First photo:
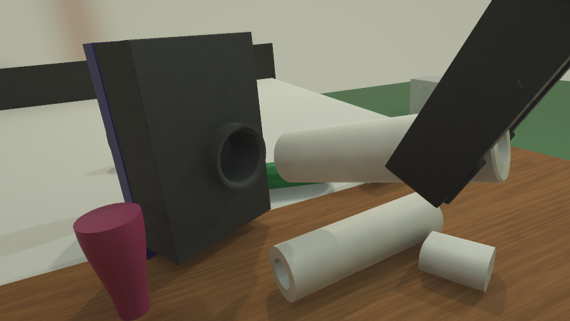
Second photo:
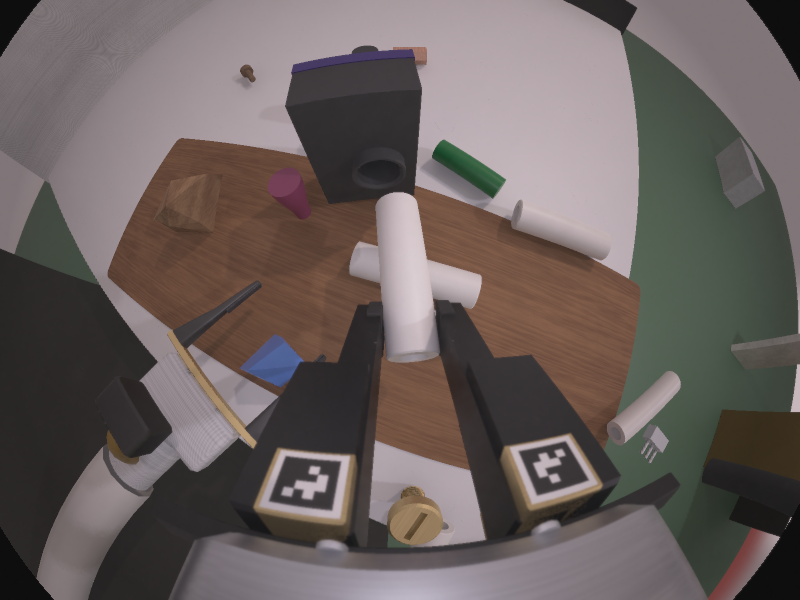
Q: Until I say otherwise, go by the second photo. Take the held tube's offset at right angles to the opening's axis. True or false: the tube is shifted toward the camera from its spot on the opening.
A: True

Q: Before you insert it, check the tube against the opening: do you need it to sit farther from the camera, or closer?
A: Farther

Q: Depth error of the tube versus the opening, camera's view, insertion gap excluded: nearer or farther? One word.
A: nearer

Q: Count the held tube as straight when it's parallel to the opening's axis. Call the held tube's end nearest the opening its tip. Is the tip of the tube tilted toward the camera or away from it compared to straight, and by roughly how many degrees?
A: Away from the camera, 12°

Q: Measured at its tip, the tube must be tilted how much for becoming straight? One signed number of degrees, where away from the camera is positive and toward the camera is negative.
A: -12°

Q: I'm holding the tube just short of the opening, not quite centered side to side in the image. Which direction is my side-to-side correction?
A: Leftward.

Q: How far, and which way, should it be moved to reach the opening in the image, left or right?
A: 9.5 mm left

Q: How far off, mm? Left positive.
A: -9.5 mm
